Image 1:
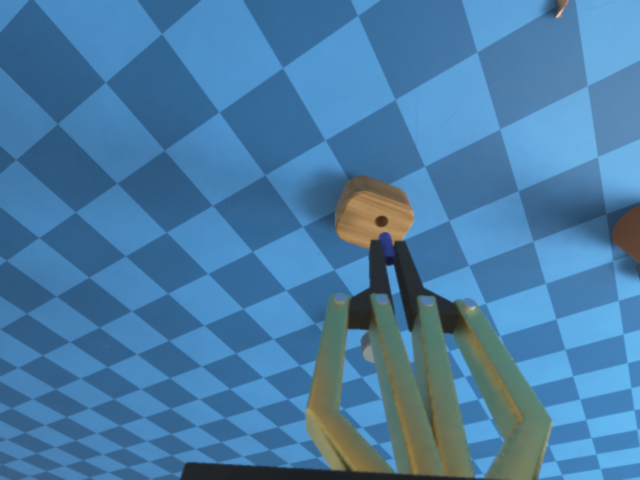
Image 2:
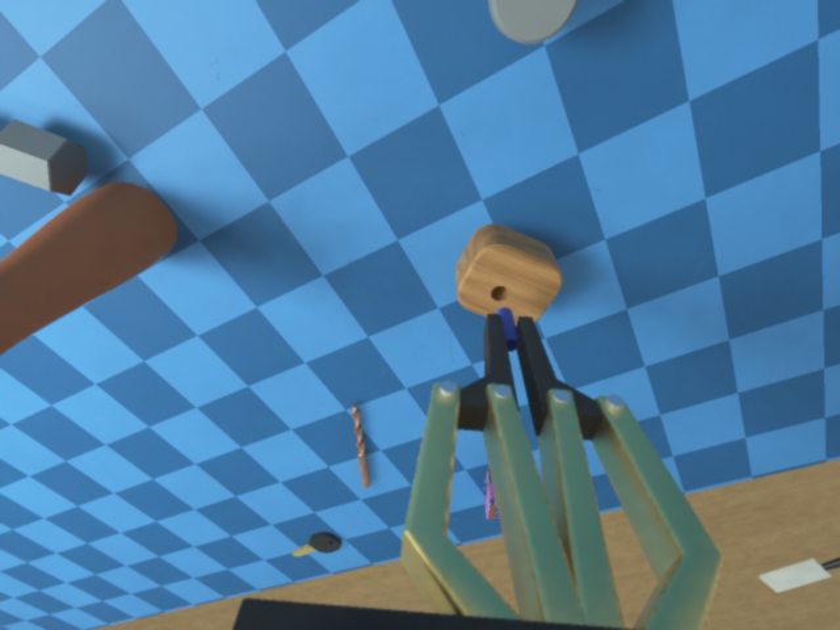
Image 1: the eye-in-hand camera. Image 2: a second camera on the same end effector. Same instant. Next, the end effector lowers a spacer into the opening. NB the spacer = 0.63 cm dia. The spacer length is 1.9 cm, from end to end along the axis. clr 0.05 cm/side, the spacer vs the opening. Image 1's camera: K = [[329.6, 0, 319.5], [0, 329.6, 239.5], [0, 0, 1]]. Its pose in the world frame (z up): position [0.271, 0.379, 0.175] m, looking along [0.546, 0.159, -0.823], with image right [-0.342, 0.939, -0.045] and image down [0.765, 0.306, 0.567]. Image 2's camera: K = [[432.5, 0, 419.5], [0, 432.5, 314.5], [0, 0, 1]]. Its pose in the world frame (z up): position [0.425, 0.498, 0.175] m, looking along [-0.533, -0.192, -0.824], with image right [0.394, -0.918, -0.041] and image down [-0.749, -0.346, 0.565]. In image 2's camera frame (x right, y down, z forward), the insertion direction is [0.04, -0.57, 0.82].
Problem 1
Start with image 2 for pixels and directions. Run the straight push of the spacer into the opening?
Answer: Yes. It's lined up and straight, so guide it straight in.
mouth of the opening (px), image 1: (381, 221)
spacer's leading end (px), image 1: (384, 237)
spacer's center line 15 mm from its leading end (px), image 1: (388, 255)
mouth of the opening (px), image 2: (499, 293)
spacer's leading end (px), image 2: (504, 314)
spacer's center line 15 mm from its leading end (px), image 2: (509, 337)
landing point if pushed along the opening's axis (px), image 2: (499, 293)
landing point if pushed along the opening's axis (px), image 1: (381, 221)
